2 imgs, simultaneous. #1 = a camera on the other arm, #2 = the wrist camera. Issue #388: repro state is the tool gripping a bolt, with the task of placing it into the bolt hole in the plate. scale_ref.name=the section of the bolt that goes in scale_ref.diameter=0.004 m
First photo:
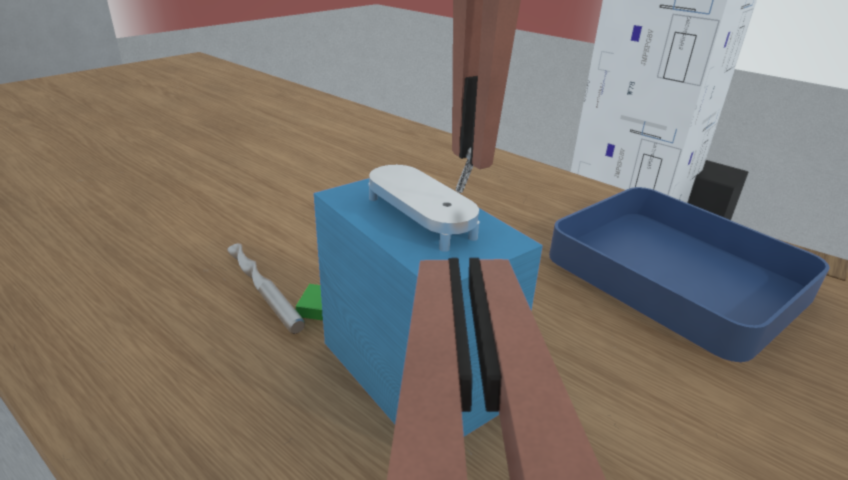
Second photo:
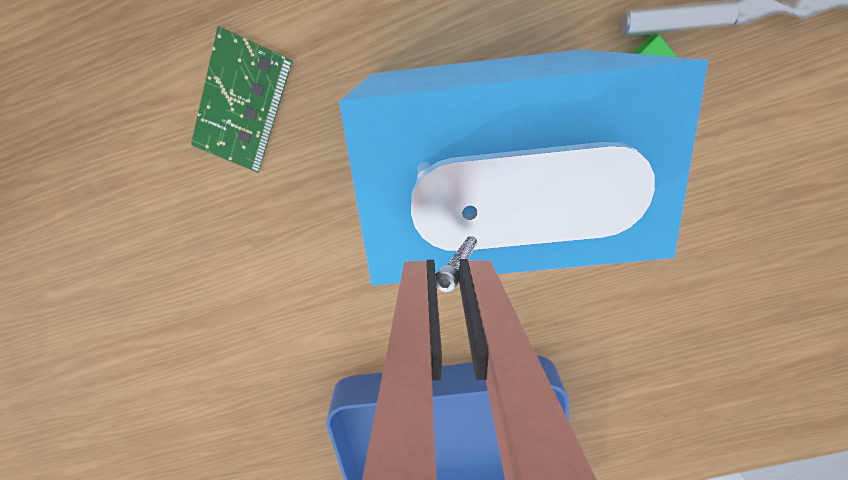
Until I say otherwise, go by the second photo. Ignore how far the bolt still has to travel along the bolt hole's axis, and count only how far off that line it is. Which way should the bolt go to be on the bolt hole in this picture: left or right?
right

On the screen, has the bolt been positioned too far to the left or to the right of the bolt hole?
It has been positioned too far to the left.

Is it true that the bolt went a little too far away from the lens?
Yes

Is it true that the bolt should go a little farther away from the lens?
No

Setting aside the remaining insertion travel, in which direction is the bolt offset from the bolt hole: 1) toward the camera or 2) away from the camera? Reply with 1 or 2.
2

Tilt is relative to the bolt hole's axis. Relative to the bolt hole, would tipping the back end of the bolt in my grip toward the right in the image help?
Yes
